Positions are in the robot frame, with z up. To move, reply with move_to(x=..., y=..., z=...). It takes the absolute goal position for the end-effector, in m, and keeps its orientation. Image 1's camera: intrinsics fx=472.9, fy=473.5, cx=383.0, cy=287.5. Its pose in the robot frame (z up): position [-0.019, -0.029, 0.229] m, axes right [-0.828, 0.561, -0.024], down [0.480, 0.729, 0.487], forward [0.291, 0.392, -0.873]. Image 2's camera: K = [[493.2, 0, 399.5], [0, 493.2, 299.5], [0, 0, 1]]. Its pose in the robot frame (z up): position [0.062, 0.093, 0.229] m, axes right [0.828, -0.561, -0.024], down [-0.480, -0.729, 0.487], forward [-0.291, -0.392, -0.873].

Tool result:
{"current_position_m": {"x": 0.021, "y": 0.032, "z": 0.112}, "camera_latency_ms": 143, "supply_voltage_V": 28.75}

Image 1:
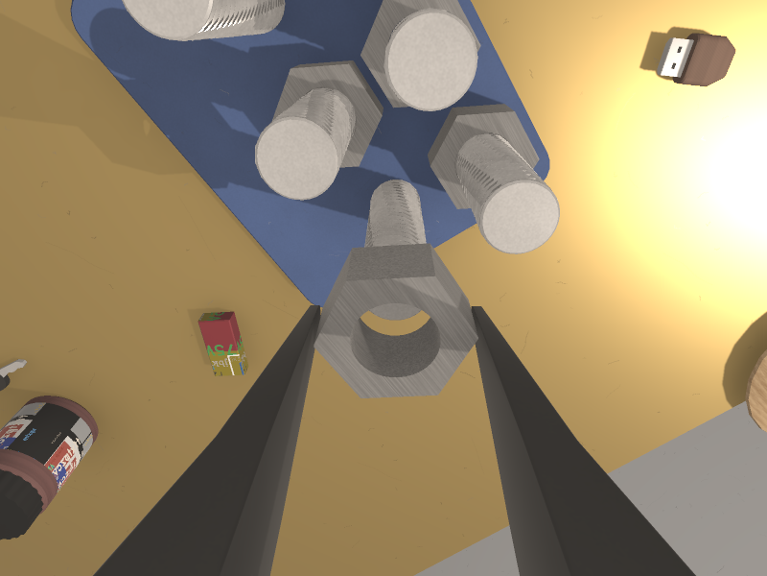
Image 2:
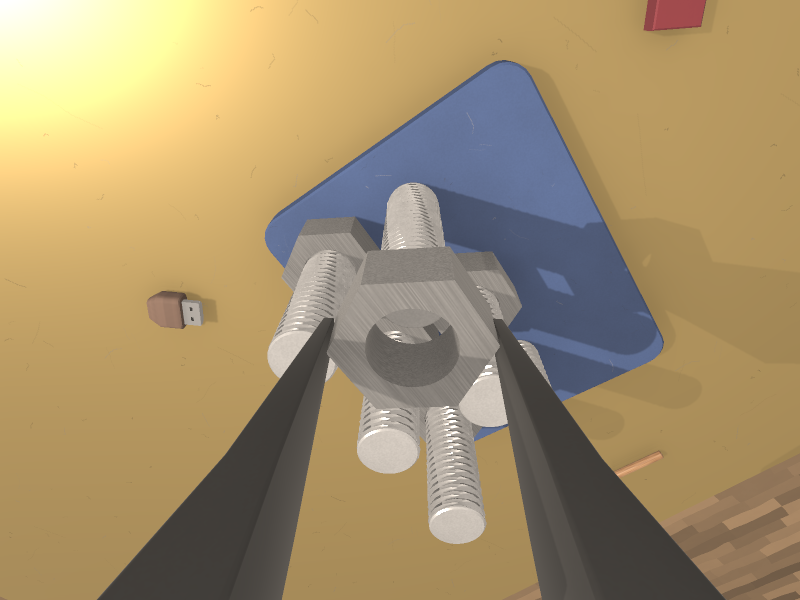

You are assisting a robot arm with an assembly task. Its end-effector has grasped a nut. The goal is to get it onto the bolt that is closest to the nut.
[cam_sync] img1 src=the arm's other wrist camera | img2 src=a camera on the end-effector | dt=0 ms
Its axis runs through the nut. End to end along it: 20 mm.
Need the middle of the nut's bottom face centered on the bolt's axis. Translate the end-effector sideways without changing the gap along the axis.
move_to(x=0.021, y=0.032, z=0.112)
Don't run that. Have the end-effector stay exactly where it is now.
move_to(x=0.021, y=0.032, z=0.112)
